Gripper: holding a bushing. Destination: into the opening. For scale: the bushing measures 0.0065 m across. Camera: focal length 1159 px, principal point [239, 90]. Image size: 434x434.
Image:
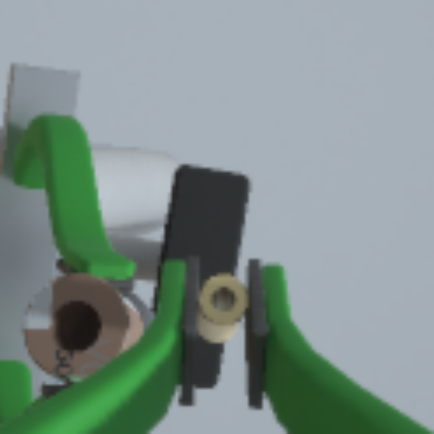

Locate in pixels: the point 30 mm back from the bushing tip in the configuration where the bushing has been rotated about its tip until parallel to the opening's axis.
[208, 302]
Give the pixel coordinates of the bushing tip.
[217, 321]
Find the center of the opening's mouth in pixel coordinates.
[76, 326]
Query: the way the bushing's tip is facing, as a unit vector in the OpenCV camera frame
[-0.04, 0.28, 0.96]
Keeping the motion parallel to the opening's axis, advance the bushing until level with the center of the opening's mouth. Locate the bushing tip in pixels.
[218, 323]
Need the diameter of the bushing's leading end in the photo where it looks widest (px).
42 px
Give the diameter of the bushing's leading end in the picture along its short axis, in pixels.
41 px
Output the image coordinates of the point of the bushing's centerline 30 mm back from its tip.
[223, 301]
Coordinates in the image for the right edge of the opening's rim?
[101, 326]
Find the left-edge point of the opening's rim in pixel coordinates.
[50, 326]
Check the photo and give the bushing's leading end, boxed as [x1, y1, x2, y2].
[196, 300, 238, 342]
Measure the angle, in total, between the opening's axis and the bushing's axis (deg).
3.7°
